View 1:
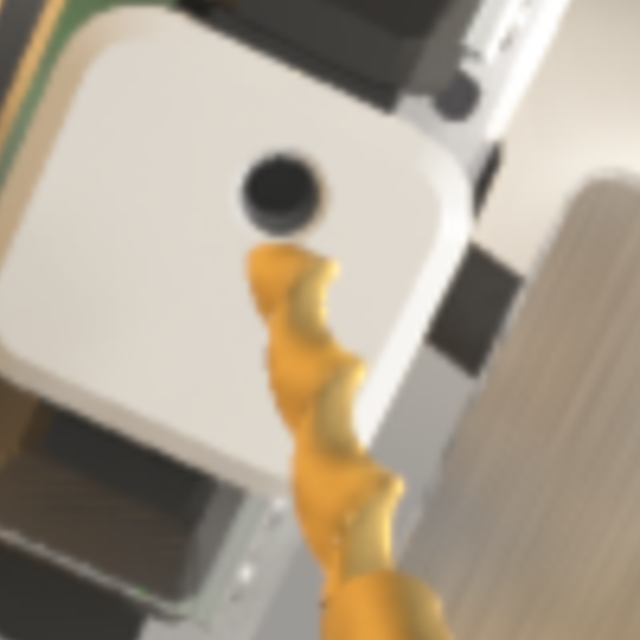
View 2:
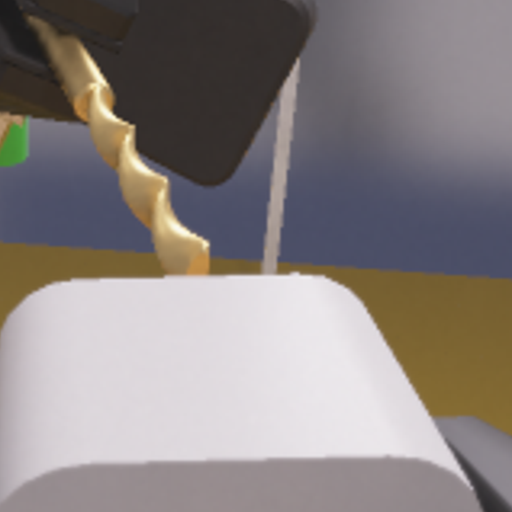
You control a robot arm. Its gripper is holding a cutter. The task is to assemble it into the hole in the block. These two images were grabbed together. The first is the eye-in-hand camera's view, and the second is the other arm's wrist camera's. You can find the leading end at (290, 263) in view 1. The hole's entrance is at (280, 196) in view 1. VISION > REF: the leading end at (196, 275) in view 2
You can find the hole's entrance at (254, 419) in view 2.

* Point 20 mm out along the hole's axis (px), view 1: (285, 224)
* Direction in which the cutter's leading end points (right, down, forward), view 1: [-0.06, -0.55, 0.83]
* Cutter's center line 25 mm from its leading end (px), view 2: (124, 153)
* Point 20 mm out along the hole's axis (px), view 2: (218, 309)
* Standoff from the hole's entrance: 2.63 cm
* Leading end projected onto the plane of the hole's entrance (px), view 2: (238, 411)
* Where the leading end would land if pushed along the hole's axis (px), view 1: (282, 220)
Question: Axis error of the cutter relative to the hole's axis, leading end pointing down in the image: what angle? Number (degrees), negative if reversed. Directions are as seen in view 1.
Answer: -16
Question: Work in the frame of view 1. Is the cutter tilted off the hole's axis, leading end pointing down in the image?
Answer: No
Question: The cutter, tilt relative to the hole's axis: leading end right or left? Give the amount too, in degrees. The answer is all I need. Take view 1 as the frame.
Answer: 5 deg left
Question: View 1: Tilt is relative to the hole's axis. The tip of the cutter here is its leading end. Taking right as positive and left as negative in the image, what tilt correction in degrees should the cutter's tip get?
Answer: 5°
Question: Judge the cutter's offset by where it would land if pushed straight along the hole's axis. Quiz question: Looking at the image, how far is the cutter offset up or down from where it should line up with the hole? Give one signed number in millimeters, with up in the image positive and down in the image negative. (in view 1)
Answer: -1.5 mm
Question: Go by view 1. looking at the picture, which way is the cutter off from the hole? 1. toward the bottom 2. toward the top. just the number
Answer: 1
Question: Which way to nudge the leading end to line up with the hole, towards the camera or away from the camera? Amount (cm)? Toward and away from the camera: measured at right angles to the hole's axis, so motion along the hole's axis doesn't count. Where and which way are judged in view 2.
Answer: 0.12 cm away
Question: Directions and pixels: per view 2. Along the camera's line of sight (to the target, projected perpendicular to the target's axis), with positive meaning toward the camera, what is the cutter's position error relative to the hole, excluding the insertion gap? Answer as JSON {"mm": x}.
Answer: {"mm": 1.2}
